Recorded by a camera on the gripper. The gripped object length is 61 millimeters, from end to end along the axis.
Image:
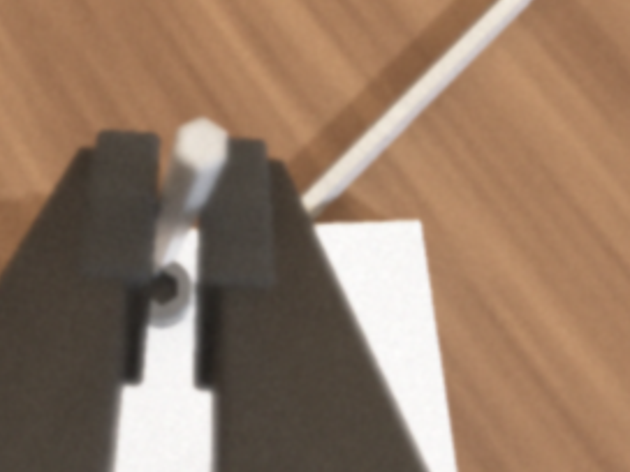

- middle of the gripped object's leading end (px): [162, 248]
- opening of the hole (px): [161, 287]
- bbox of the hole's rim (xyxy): [145, 270, 178, 305]
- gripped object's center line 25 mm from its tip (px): [174, 217]
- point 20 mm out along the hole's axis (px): [162, 246]
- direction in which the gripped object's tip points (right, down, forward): [-0.02, 0.33, 0.94]
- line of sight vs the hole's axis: 14 degrees
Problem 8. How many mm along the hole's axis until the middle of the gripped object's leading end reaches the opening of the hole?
Can't tell exactly from nearly end-on: probably 16 to 35 mm. A look from the side would settle it.
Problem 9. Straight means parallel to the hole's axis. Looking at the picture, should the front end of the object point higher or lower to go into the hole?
lower
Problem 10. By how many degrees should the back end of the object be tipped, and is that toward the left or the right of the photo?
2°, toward the left.
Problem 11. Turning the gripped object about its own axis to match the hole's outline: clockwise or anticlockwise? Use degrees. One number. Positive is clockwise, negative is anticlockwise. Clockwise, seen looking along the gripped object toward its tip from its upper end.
-6
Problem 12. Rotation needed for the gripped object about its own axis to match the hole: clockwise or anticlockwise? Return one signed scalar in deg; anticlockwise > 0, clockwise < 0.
6
